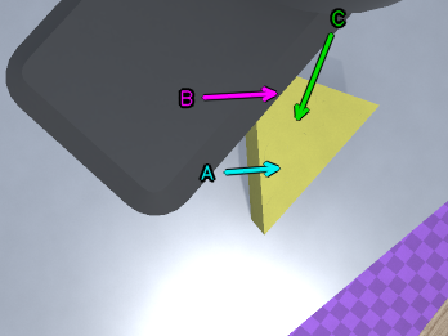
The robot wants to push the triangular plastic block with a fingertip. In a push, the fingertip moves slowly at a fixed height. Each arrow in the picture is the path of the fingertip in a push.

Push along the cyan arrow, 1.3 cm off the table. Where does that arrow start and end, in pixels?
From (226, 172) to (276, 168)

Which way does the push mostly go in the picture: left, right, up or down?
right

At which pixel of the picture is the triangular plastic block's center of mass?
(289, 132)

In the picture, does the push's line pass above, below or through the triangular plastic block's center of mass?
Below it

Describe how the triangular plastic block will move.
It slides, and turns counterclockwise by about 25° (seen from above).
